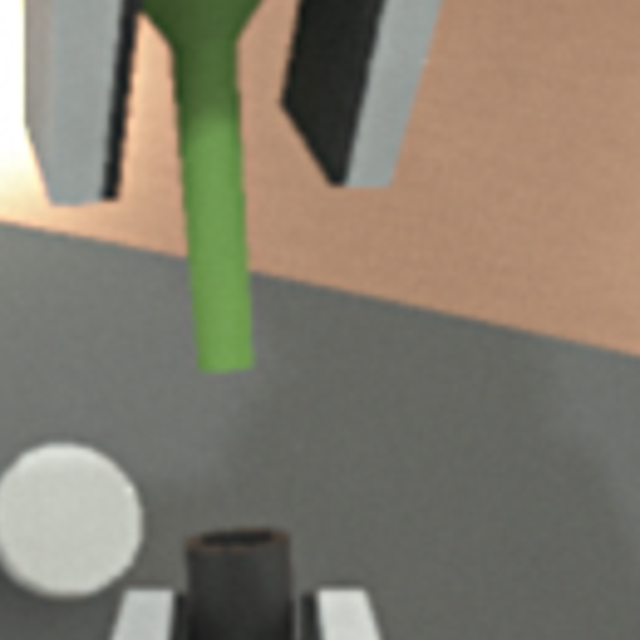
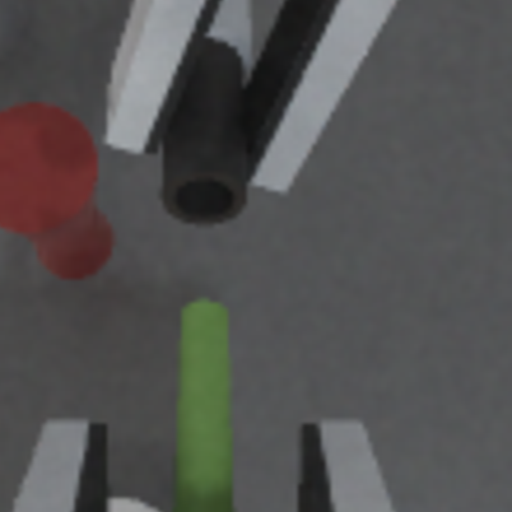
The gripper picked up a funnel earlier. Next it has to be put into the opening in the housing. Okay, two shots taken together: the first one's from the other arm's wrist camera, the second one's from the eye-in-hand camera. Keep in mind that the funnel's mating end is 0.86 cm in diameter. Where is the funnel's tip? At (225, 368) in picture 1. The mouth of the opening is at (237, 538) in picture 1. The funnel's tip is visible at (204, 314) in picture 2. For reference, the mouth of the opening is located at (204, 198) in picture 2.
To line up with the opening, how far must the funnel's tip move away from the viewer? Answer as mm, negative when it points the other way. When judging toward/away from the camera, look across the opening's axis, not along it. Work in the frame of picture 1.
0.0
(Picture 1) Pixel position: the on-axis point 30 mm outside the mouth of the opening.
(221, 303)
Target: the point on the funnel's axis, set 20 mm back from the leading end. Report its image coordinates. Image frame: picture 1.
(214, 208)
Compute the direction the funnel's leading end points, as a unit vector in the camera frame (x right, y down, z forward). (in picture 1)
[0.07, 0.99, 0.13]
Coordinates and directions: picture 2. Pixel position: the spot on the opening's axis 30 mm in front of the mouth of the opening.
(204, 360)
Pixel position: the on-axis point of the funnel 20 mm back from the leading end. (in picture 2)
(204, 431)
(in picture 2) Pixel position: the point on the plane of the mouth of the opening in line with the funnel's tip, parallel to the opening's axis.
(204, 198)
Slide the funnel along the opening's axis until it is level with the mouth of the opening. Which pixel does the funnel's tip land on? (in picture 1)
(237, 538)
